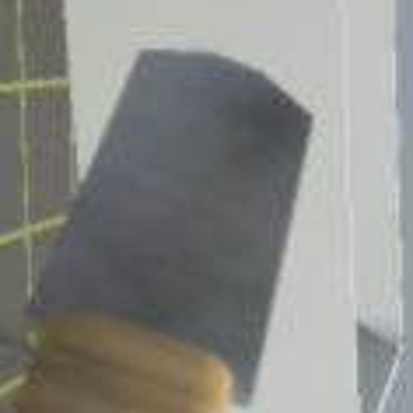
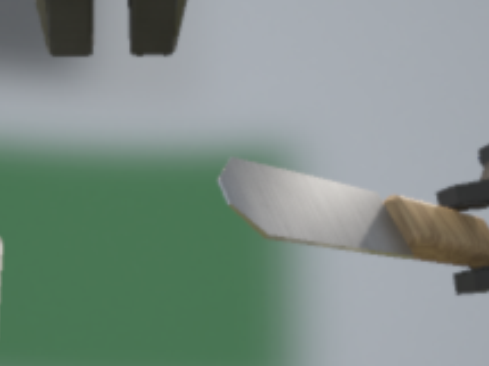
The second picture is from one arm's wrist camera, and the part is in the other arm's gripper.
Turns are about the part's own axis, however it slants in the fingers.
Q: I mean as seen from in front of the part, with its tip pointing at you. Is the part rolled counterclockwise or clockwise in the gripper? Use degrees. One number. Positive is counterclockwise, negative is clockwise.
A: 25
